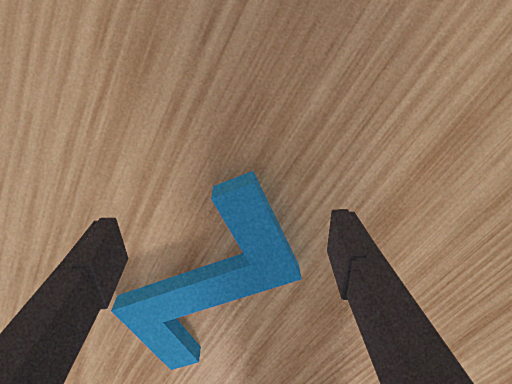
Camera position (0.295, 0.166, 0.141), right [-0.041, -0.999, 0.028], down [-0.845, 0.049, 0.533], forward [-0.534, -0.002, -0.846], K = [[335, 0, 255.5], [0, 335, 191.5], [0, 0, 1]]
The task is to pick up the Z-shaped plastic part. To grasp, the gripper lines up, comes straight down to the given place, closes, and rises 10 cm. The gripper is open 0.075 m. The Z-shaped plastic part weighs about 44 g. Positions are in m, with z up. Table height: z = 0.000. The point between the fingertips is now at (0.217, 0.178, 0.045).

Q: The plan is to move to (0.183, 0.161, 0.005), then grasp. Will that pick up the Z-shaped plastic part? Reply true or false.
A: true

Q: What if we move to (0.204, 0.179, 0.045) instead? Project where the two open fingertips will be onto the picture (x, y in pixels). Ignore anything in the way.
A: (129, 264) and (323, 257)

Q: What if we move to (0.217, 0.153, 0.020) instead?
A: (199, 197) and (374, 191)

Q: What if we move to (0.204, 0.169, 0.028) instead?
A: (164, 234) and (339, 228)

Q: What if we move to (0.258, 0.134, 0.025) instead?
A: (236, 105) and (450, 98)
